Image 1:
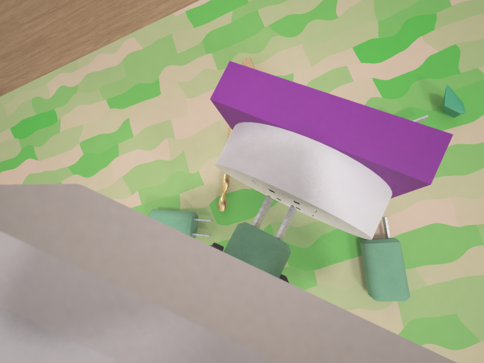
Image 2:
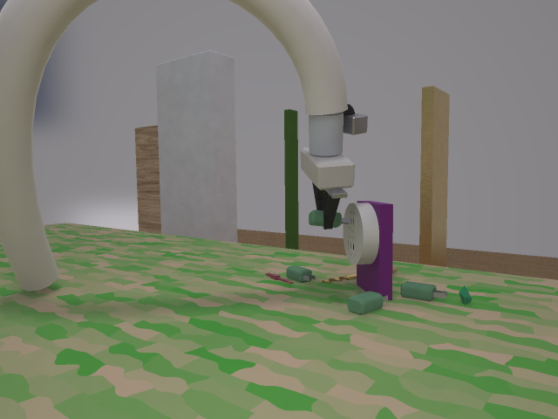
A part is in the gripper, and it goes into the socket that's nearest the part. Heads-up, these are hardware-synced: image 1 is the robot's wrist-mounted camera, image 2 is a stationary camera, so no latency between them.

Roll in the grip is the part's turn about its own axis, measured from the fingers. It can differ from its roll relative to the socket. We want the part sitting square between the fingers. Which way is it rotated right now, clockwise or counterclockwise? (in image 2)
Right now it's rotated counterclockwise, by 30.0°.
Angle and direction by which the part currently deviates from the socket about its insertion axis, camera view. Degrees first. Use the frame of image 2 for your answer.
14.3° counterclockwise
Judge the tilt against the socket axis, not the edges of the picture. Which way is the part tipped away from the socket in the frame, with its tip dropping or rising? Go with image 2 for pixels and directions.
dropping
